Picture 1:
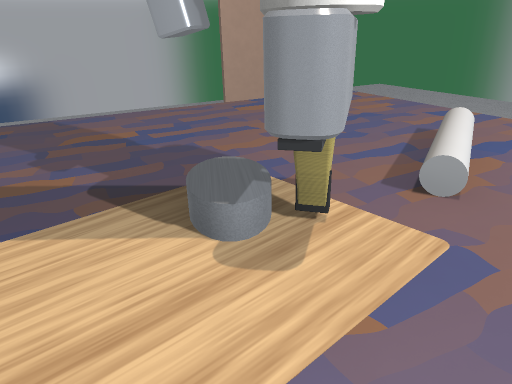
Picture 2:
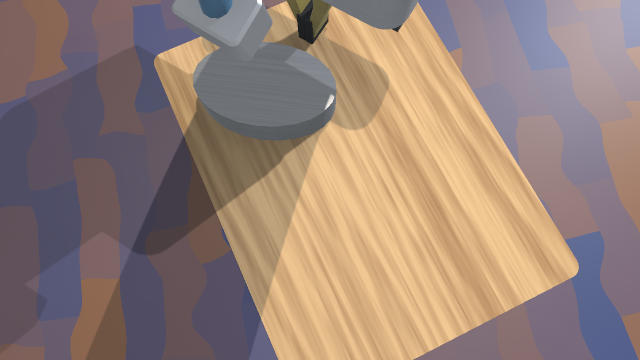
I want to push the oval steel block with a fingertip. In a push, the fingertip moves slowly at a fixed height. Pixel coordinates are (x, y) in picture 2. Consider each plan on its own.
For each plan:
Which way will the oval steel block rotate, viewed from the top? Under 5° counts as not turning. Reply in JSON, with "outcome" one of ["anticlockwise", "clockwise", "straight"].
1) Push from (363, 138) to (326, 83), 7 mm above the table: {"outcome": "anticlockwise"}
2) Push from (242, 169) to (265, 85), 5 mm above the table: {"outcome": "clockwise"}
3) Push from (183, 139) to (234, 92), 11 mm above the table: {"outcome": "clockwise"}
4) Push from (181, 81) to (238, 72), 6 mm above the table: {"outcome": "clockwise"}
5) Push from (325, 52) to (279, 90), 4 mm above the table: {"outcome": "straight"}
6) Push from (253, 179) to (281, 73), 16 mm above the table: {"outcome": "anticlockwise"}
